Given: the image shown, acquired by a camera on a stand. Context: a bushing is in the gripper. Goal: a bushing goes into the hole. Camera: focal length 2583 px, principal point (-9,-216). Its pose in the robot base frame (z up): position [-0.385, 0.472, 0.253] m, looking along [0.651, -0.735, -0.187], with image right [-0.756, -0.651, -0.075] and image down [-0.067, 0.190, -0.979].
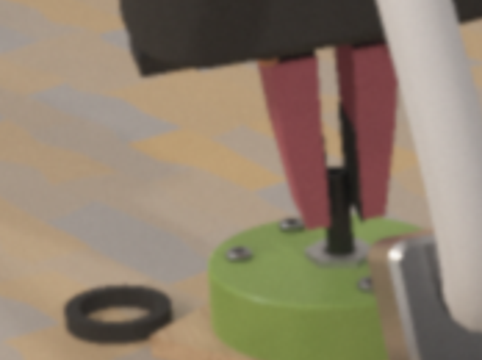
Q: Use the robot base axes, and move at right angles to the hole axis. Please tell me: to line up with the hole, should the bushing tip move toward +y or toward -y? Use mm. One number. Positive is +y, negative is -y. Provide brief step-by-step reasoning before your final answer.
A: Move to the right ≈ -0.2 mm, along [-0.83, -0.56, 0.00]
Move further from the camera ≈ 4.0 mm, along [0.56, -0.83, 0.00]
y: -0.2 × -0.56 + 4.0 × -0.83 = -3.2 mm
Final answer: -3.2
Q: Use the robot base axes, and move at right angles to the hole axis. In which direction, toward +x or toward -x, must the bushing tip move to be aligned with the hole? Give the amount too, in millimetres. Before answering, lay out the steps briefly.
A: Move to the right ≈ -0.2 mm, along [-0.83, -0.56, 0.00]
Move further from the camera ≈ 4.0 mm, along [0.56, -0.83, 0.00]
x: -0.2 × -0.83 + 4.0 × 0.56 = 2.4 mm
Final answer: +x, 2.4 mm
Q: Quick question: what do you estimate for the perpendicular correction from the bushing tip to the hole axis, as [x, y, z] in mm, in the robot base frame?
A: [2.4, -3.2, 0.0]
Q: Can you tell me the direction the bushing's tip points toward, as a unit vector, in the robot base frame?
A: [-0.01, -0.04, -1.00]
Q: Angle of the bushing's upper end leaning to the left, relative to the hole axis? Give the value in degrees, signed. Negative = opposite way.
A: 2
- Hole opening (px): (340,249)
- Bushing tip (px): (341,250)
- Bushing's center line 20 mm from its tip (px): (334,171)
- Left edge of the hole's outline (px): (322,250)
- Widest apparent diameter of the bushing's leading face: 29 px
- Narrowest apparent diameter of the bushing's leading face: 11 px
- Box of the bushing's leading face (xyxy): [326, 245, 355, 256]
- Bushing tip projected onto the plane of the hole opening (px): (341,255)
